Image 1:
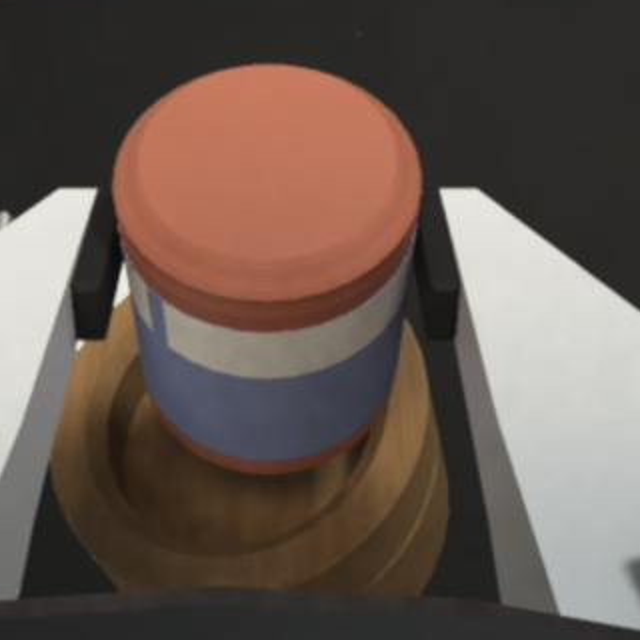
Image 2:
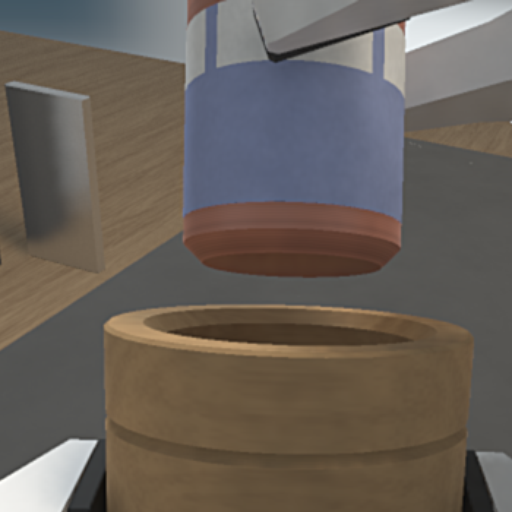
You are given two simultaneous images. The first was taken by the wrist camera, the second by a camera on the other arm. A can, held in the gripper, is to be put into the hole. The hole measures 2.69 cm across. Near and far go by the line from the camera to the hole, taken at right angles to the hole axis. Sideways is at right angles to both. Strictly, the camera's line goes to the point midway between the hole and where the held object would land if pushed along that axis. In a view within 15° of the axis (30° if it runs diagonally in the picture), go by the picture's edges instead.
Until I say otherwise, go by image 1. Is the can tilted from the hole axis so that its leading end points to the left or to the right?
left
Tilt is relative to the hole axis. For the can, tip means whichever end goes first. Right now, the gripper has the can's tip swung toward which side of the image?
Left
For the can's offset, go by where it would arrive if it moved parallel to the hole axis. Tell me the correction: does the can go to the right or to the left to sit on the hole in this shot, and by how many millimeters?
To the left, 4 millimeters
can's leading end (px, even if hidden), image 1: [271, 365]
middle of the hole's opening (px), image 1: [235, 402]
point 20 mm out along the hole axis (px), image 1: [182, 288]
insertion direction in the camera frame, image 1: [0.17, 0.67, 0.72]
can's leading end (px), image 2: [292, 266]
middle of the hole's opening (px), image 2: [291, 323]
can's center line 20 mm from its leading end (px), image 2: [296, 80]
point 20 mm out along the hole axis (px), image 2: [297, 122]
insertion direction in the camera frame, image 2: [-0.04, 0.98, 0.21]
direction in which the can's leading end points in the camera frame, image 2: [-0.02, 1.00, 0.02]
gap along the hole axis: 6 mm
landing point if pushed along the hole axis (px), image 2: [290, 318]
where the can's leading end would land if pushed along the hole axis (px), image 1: [282, 395]
